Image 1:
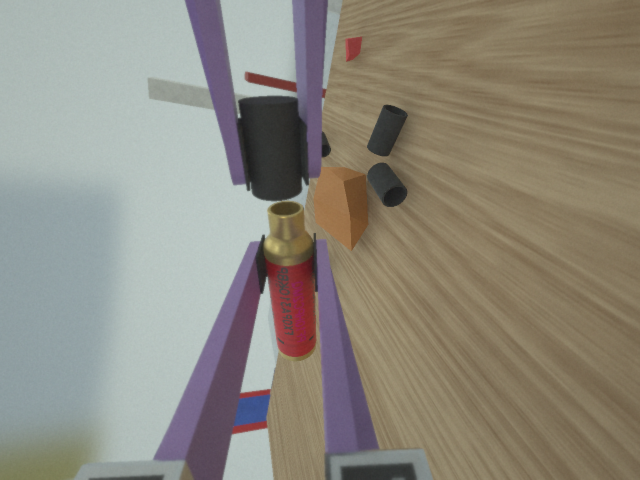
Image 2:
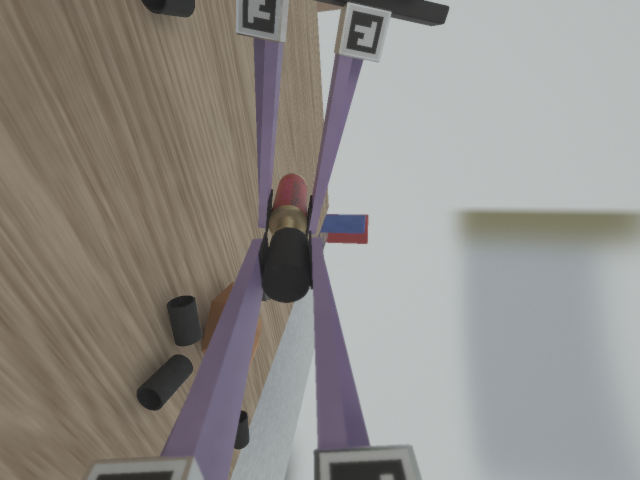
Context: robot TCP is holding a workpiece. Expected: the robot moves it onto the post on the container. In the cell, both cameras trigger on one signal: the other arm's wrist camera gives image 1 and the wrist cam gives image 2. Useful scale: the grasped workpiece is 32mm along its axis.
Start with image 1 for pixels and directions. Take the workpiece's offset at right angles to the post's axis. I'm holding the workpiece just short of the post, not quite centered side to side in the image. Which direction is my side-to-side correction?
Rightward.
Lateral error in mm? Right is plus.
-2.6 mm
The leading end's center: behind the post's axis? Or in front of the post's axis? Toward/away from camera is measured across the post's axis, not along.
in front
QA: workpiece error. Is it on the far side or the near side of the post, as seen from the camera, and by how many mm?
Near side, 2.3 mm
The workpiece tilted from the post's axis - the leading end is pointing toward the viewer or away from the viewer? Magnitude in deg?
0.0°
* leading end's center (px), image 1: (277, 190)
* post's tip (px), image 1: (285, 208)
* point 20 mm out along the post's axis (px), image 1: (281, 160)
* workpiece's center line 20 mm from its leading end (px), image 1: (272, 137)
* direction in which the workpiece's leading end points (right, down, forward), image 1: [0.01, 0.83, 0.55]
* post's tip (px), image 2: (285, 239)
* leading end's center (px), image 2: (289, 244)
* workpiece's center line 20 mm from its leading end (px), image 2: (287, 267)
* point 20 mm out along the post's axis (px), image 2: (283, 260)
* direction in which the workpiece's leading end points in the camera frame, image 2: [-0.04, -0.48, 0.88]
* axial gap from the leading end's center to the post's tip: 9.0 mm
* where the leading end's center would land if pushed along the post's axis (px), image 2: (290, 236)
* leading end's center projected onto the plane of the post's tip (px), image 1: (279, 211)
